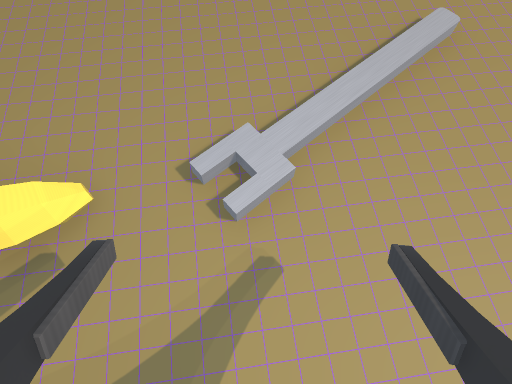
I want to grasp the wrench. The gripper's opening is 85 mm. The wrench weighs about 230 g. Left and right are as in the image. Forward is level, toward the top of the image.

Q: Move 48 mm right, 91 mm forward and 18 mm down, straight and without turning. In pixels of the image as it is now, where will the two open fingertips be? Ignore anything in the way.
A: (265, 75) and (440, 79)

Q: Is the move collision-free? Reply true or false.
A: true

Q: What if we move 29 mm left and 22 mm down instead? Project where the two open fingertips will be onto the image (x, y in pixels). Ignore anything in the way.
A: (58, 264) and (288, 268)

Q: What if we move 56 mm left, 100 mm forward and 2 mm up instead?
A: (29, 23) and (223, 28)
